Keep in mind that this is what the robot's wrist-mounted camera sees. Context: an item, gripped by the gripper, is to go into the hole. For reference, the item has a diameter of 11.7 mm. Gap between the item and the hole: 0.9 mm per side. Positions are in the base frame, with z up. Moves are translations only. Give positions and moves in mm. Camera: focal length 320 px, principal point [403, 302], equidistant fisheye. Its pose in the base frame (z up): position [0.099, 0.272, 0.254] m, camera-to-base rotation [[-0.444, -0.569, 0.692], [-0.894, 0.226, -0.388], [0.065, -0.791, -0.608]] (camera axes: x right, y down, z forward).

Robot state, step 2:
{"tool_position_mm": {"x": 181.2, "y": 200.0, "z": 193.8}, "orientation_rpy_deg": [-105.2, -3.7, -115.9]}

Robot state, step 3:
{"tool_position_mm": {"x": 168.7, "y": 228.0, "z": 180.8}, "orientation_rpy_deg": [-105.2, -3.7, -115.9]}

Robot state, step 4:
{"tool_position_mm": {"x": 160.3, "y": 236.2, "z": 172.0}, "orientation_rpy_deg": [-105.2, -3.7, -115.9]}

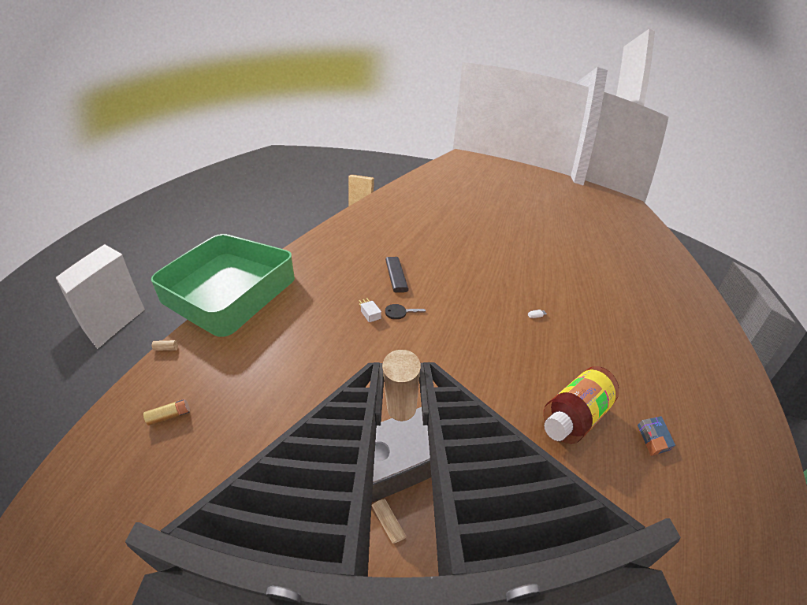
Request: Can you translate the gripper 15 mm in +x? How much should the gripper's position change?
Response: {"x": 15.0, "y": 0.0, "z": 0.0}

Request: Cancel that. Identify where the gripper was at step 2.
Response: {"x": 181.2, "y": 200.0, "z": 193.8}

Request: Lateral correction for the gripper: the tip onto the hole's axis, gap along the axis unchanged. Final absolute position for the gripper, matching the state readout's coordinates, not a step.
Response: {"x": 160.0, "y": 235.1, "z": 171.9}
